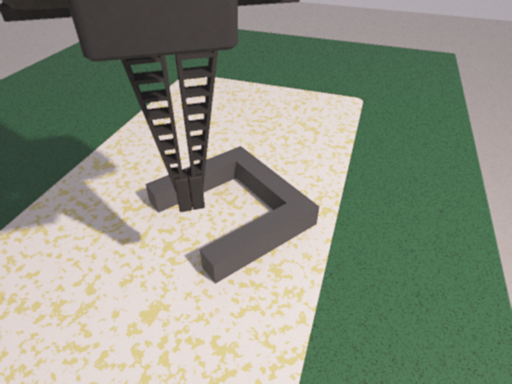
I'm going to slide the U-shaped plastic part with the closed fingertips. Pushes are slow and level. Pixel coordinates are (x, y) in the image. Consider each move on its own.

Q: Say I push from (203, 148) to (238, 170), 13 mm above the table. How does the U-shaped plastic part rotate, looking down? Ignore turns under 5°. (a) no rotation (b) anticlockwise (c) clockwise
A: c

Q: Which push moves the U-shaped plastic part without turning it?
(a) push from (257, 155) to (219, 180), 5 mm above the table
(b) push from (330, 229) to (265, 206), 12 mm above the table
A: (b)

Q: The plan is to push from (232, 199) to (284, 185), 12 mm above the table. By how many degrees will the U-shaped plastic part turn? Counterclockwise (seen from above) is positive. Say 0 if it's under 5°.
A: 0
